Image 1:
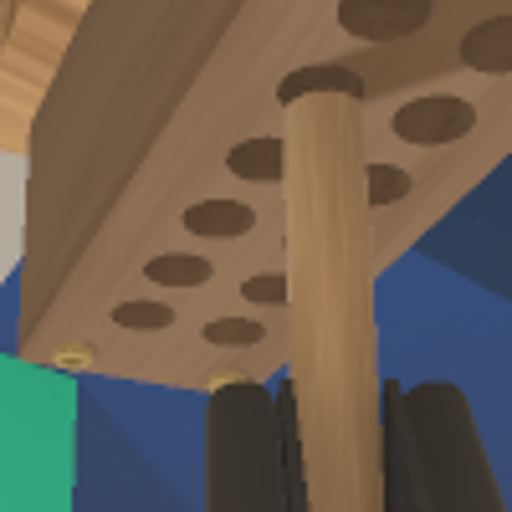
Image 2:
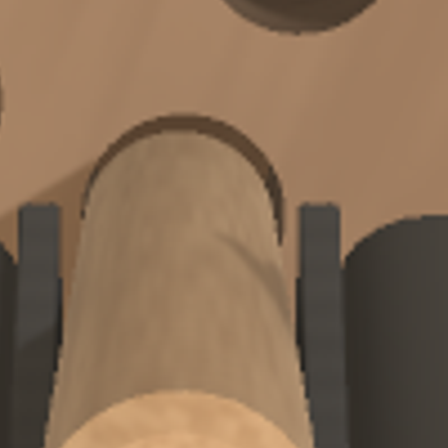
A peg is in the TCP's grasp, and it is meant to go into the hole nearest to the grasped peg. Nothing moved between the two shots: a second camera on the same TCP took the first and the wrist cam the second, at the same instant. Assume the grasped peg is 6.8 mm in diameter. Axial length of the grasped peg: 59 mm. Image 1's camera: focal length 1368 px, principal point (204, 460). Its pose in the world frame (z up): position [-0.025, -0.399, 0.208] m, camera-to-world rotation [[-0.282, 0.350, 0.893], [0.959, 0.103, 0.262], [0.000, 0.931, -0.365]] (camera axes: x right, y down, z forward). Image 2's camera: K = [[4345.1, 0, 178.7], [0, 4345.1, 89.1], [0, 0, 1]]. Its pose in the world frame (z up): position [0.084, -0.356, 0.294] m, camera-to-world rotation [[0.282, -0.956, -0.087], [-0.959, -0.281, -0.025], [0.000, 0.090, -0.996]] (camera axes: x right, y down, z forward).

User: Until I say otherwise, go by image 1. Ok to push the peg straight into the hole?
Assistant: Yes. It's lined up and straight, so guide it straight in.
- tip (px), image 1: (323, 107)
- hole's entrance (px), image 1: (320, 91)
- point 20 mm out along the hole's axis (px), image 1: (328, 298)
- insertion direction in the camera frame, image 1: [0.00, -0.93, 0.36]
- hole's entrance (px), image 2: (183, 215)
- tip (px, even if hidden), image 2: (179, 222)
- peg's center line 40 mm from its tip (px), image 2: (179, 407)
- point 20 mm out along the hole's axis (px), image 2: (184, 289)
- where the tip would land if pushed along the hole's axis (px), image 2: (179, 217)
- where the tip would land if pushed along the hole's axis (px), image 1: (322, 90)

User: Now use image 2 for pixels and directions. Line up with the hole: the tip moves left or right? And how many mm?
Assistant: right, 0.2 mm

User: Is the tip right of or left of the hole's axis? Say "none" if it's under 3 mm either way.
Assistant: none
